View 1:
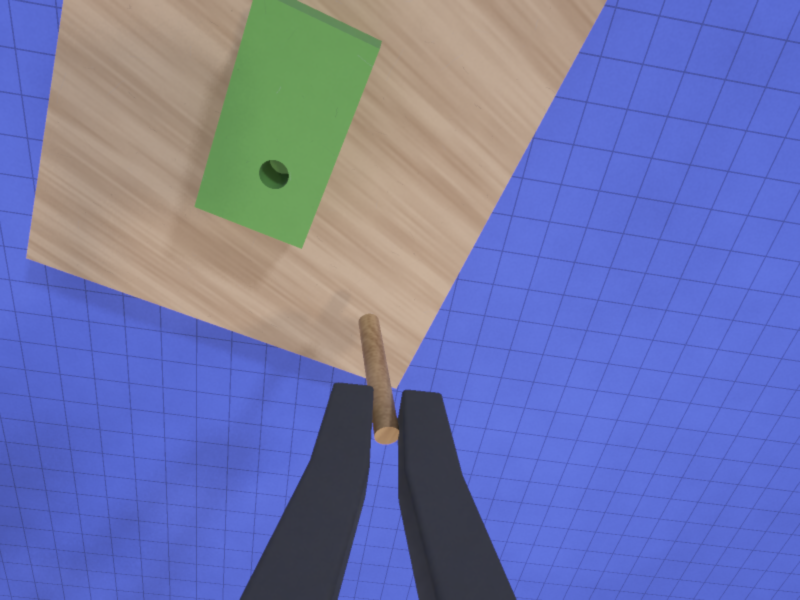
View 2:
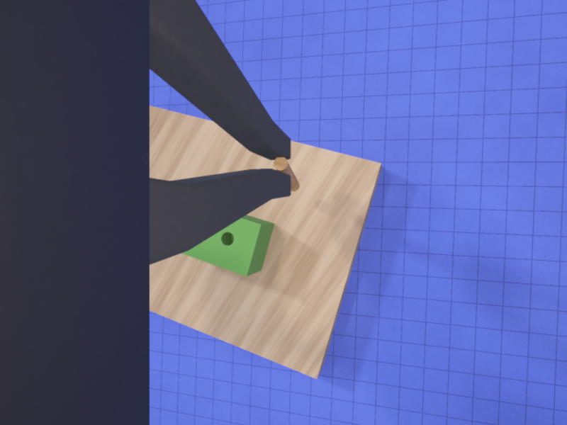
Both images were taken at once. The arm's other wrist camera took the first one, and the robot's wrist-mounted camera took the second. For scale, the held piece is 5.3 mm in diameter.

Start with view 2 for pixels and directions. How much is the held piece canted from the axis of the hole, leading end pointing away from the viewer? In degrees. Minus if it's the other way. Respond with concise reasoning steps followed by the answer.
Leading end at (294, 185)
30 mm back along its center line: (283, 168)
If it were straight, that would be at (275, 180)
The difference has a component of 8.1 px toward the viewer
At about 2.45 px/mm, that's 8.1 / 2.45 = 3.3 mm
Its back end leans asin(3.3 / 30) = 6° that way, so its leading end points away from the viewer
=> 6
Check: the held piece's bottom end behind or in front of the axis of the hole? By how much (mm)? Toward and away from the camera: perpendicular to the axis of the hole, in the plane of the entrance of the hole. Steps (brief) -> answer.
View 2: leading end at (294, 185), hole at (227, 238)
View 1: leading end at (368, 321), hole at (273, 174)
Let g be the gap along the axis, d the offset away from view 2's camera, and s the offset downward in view 2
s ≈ -25.8 mm
In view 2 it looks -33.5 mm out along the axis: 0.4 g + 0.9 d + 0.14 s = -33.5
In view 1 it looks 17.0 mm out along the axis: 0.33 g - 0.83 d + 0.46 s = 17.0
Solving: g = 1.9 mm, d = -34.0 mm
=> 34.0 mm in front
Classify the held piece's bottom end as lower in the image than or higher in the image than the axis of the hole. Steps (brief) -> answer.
Leading end at (294, 185), hole at (227, 238)
Gap along the axis ≈ 2.2 mm
Pushed straight in, it lands at (295, 186)
Its miss has a component of 53.7 px toward the top of the picture
Scale that way ≈ 2.08 px/mm
Offset = 53.7 / 2.08 = 25.8 mm
=> Higher
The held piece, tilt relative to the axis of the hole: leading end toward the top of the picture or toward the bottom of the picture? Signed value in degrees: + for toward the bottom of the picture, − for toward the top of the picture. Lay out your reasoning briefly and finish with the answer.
Leading end at (294, 185)
30 mm back along its center line: (283, 168)
If it were straight, that would be at (275, 180)
The difference has a component of 11.6 px toward the top of the picture
At about 2.55 px/mm, that's 11.6 / 2.55 = 4.5 mm
Its back end leans asin(4.5 / 30) = 9° that way, so its leading end points toward the bottom of the picture
=> 9
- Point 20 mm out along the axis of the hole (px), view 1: (255, 203)
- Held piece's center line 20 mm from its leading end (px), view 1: (377, 375)
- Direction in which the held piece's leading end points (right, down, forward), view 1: [-0.14, -0.58, 0.80]
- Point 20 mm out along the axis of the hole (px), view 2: (209, 241)
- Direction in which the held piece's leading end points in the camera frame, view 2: [0.16, 0.15, 0.98]
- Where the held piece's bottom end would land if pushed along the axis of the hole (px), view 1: (369, 317)
